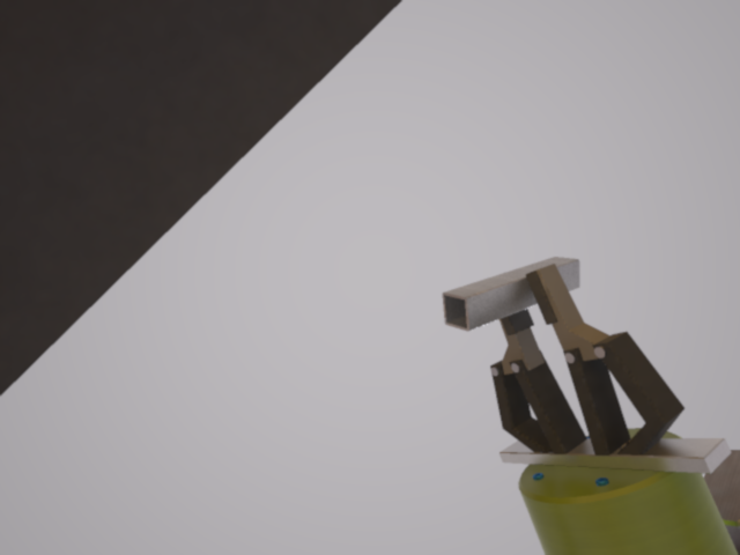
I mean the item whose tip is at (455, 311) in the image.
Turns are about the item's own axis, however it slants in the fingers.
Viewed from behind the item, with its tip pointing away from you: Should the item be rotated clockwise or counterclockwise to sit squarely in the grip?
Clockwise

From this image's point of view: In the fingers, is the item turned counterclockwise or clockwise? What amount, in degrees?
25° clockwise
